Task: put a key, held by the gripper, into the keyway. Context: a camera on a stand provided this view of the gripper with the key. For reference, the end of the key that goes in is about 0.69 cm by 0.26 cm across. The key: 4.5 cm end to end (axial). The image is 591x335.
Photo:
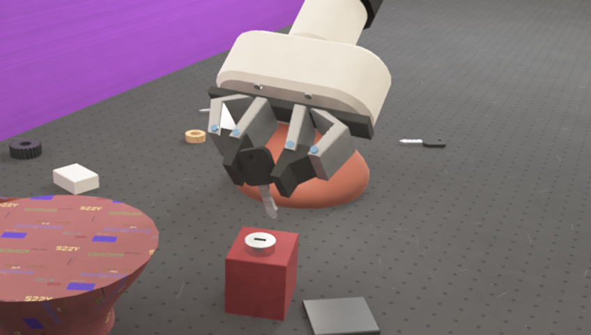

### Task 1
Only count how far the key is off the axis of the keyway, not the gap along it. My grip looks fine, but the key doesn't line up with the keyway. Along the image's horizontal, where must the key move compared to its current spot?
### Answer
To the left of it.
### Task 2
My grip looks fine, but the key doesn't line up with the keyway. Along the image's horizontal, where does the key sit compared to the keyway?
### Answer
To the right of it.
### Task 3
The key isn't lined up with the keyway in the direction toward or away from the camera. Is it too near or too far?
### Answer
Too far
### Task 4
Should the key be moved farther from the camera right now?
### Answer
No
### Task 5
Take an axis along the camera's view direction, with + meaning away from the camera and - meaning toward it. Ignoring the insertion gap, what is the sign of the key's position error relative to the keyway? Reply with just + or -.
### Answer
+
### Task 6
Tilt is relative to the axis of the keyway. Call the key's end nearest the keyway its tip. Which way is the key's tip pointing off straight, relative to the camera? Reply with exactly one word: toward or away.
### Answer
toward
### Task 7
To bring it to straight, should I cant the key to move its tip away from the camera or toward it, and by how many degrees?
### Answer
Tip away from the camera, 5°
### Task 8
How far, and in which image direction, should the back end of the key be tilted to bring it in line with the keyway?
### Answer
20° to the right
